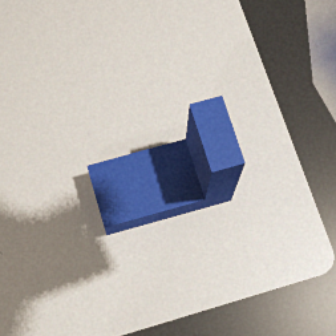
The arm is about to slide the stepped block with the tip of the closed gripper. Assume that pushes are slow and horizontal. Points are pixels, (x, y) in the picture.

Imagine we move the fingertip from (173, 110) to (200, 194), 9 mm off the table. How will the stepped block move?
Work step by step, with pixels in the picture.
In the picture, it goes mostly down.
The center of mass is at (178, 172). Projected to the push's height, it's at (177, 178).
The push's line passes right of the center of mass.
Pushing down, right of the center of mass, turns it clockwise.
Answer: It slides, and turns clockwise by about 45° (seen from above).
